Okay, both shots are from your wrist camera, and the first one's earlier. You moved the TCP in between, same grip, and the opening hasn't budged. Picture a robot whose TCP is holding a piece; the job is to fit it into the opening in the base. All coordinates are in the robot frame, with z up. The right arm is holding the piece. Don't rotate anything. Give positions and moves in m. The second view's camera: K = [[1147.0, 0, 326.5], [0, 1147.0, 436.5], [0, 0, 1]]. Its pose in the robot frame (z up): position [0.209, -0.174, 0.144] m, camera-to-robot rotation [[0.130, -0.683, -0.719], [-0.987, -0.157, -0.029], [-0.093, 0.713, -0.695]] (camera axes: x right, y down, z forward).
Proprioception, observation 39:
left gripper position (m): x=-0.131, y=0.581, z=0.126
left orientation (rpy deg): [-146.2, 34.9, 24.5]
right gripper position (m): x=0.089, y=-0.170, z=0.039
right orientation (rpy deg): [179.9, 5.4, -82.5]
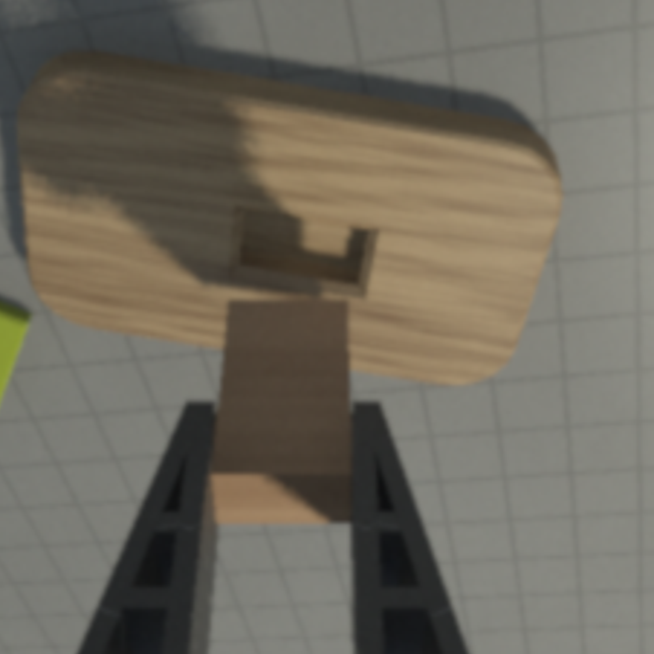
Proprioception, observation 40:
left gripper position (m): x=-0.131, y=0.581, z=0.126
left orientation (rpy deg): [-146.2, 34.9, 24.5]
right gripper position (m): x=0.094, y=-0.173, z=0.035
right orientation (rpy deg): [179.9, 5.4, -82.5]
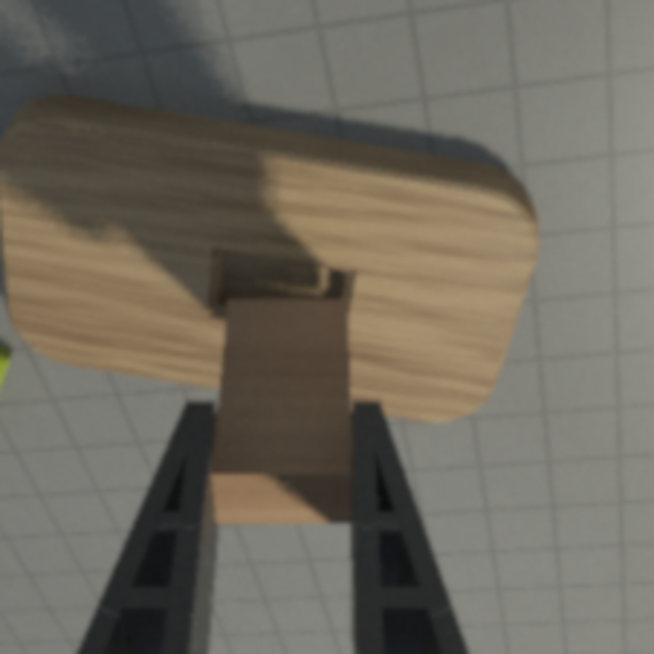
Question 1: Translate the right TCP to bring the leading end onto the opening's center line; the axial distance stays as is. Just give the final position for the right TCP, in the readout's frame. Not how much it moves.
x=0.097, y=-0.171, z=0.035
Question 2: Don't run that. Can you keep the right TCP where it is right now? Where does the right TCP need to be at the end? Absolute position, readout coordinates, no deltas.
x=0.094, y=-0.173, z=0.035
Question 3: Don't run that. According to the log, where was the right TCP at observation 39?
x=0.089, y=-0.170, z=0.039
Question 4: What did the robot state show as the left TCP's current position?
x=-0.131, y=0.581, z=0.126
